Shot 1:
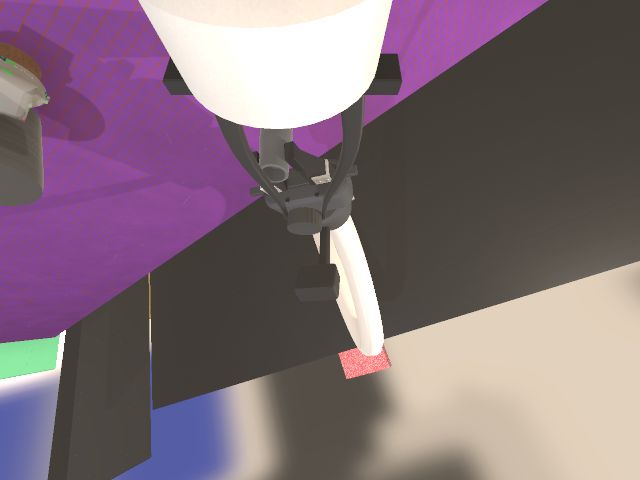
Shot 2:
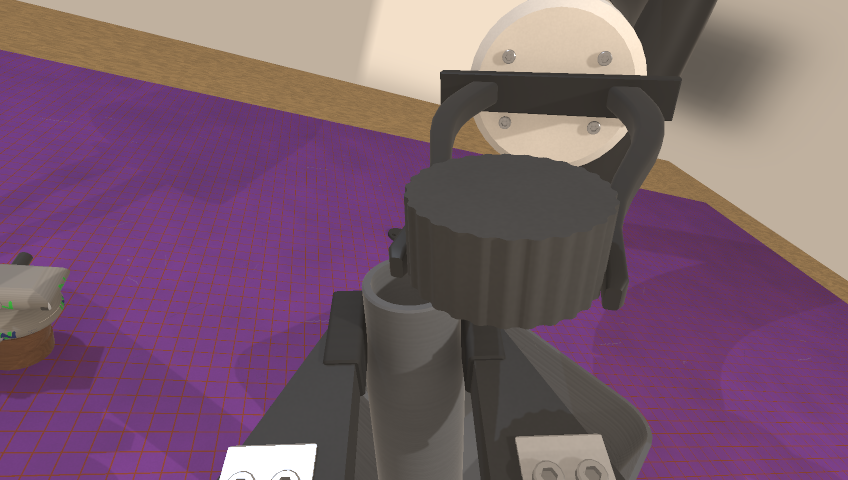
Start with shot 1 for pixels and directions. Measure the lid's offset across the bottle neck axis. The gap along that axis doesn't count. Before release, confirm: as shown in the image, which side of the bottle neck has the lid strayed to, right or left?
Right
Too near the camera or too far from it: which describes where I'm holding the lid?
Too far from it.
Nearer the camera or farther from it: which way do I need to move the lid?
Nearer the camera.
